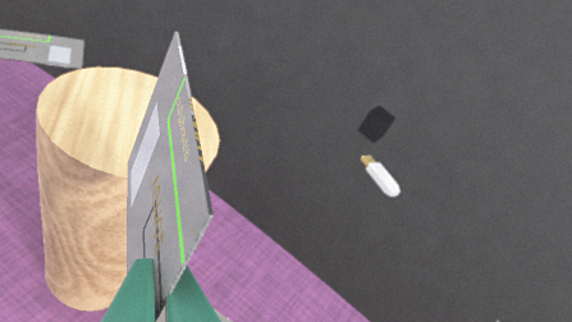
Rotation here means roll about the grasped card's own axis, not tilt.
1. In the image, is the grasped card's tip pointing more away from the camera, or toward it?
away
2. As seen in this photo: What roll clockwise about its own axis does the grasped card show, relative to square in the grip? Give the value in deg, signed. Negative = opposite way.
16
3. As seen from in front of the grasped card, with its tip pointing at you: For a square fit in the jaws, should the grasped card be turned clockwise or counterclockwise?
clockwise
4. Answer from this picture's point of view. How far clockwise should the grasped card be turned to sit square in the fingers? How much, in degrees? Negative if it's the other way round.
-16
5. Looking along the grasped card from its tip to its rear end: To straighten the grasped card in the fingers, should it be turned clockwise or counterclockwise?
clockwise
